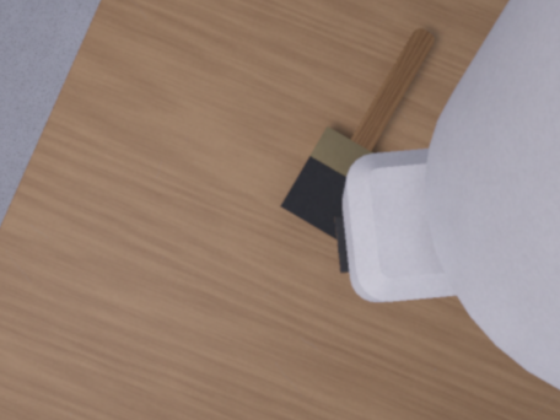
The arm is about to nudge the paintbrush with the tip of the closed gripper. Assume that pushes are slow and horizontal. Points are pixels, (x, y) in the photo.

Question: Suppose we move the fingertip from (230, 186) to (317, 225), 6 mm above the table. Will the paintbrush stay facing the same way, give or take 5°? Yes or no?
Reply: No
